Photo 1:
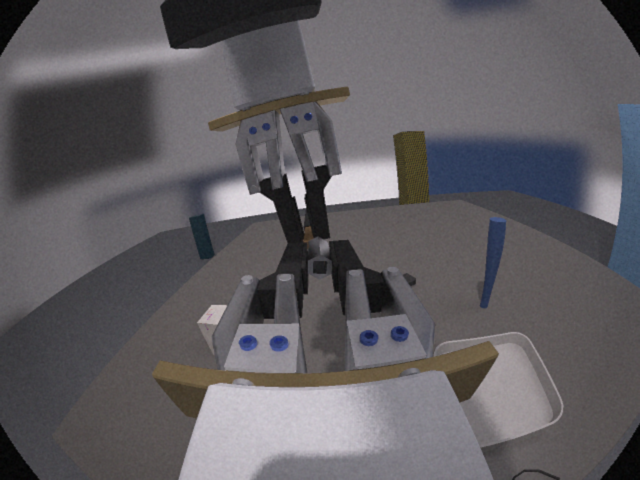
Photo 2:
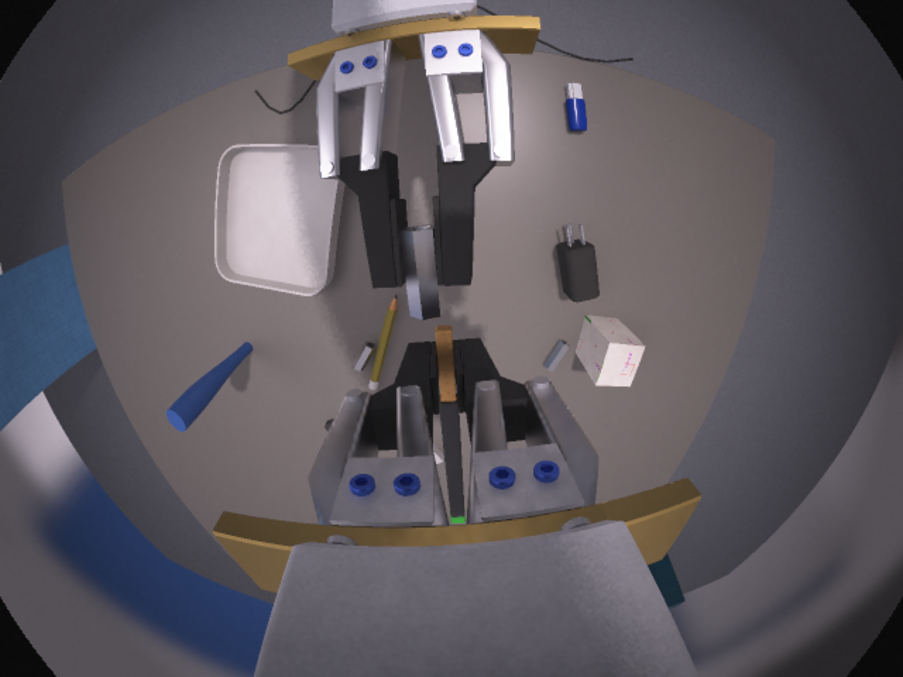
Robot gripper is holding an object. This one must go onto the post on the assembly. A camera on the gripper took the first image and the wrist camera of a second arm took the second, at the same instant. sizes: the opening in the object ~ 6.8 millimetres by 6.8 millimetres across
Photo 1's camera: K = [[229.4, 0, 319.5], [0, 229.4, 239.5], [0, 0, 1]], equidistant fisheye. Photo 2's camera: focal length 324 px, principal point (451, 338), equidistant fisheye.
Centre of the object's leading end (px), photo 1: (317, 246)
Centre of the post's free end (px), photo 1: (309, 245)
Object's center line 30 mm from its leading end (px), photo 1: (319, 265)
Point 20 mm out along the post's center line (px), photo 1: (308, 257)
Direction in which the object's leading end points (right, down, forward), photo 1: [-0.04, -0.28, 0.96]
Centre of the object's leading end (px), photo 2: (427, 313)
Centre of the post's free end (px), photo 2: (443, 327)
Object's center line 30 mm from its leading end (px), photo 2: (419, 233)
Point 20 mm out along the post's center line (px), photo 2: (440, 277)
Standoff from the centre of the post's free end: 6 mm
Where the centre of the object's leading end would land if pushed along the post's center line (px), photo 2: (429, 329)
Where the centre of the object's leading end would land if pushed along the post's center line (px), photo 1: (317, 243)
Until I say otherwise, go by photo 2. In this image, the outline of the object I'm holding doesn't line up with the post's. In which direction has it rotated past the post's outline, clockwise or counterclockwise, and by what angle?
Clockwise, 13°.
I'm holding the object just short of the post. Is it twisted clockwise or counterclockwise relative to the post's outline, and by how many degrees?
Clockwise, 13 degrees.
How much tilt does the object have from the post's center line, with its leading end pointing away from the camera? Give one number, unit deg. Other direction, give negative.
+2
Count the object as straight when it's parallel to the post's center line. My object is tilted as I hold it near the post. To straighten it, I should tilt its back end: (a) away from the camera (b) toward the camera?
a
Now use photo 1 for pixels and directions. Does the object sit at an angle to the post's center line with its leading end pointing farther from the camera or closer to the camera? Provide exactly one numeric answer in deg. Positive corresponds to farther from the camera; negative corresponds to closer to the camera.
+3
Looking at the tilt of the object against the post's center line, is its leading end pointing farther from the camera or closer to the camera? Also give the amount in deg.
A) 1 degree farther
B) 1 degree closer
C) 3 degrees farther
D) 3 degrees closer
C
